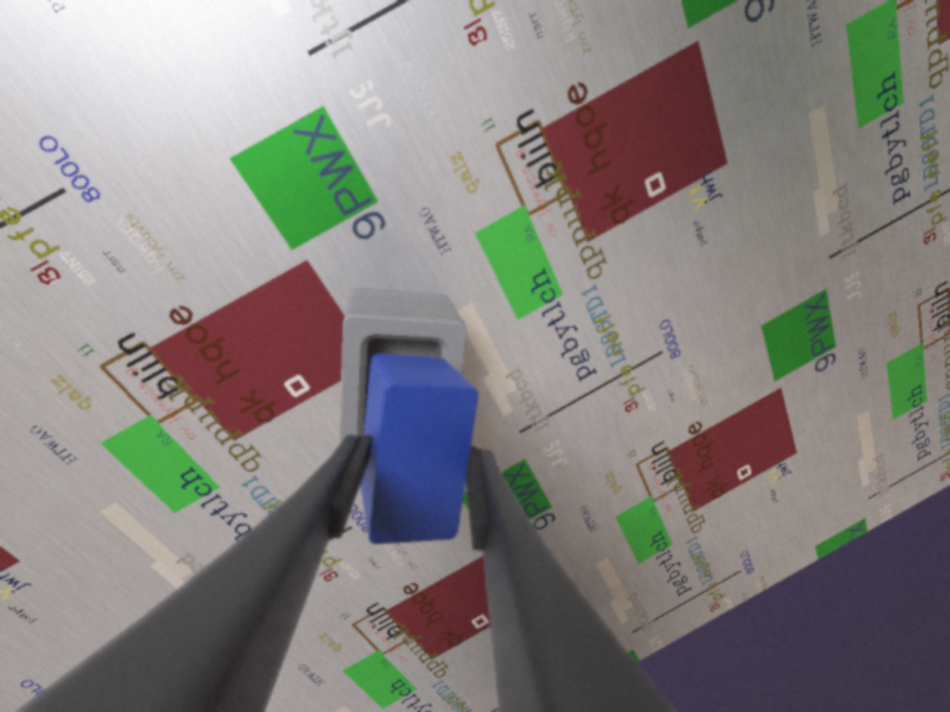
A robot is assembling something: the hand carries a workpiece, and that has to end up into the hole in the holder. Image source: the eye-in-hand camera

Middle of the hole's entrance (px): [401, 402]
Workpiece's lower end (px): [403, 421]
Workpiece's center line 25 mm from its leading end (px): [420, 458]
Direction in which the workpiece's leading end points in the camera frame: [-0.31, -0.23, 0.92]
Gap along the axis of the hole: 13.3 mm
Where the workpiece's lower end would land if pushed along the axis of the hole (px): [401, 402]
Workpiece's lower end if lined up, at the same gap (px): [403, 421]
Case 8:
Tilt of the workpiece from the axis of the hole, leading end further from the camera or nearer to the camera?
Further
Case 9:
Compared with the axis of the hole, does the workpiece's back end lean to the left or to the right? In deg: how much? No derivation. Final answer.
Right, 7°
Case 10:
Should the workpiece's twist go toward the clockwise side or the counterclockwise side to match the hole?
counterclockwise
